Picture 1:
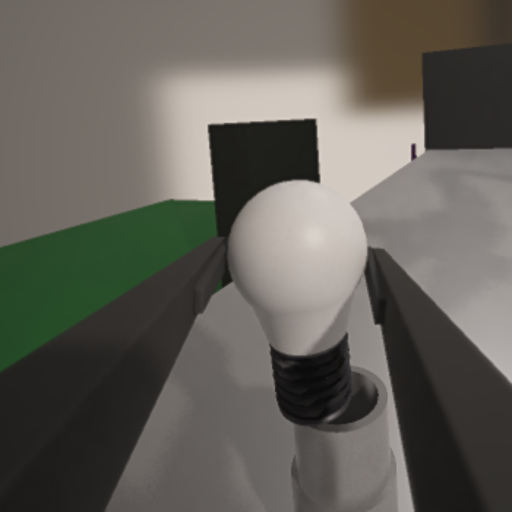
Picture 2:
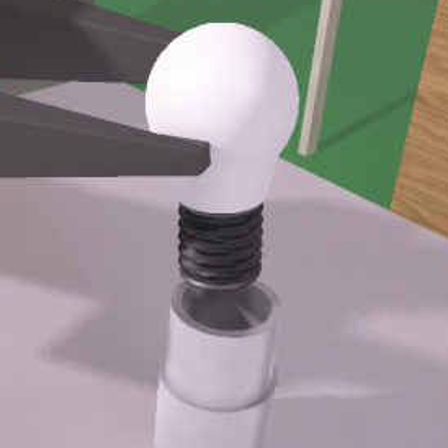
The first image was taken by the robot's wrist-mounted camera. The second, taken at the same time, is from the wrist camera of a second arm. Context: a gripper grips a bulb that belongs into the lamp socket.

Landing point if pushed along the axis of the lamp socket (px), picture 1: (316,408)
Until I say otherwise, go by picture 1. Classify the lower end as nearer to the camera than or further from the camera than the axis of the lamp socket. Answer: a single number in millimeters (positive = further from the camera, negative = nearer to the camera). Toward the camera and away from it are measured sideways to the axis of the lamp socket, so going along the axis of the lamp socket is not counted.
-6
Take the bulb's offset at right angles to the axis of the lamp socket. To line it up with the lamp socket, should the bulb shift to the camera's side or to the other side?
the other side
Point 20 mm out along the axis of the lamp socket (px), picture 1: (336,341)
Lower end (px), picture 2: (219,272)
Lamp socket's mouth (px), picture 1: (339,394)
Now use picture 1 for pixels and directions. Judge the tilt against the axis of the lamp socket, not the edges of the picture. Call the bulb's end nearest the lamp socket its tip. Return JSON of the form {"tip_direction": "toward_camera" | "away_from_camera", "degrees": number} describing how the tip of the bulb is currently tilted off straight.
{"tip_direction": "away_from_camera", "degrees": 6}
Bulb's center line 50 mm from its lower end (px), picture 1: (299,259)
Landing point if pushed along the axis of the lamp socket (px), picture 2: (218,284)
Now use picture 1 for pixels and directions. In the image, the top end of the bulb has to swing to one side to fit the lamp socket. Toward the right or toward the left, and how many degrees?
Toward the right, 2°
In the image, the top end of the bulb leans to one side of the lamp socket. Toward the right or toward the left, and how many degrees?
Toward the left, 2°
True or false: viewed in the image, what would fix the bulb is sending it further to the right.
True
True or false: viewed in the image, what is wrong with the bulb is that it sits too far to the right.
False
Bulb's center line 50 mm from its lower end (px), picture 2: (221,114)
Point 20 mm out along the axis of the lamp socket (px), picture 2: (233,247)
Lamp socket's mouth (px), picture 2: (226,303)
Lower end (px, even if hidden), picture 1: (315,396)
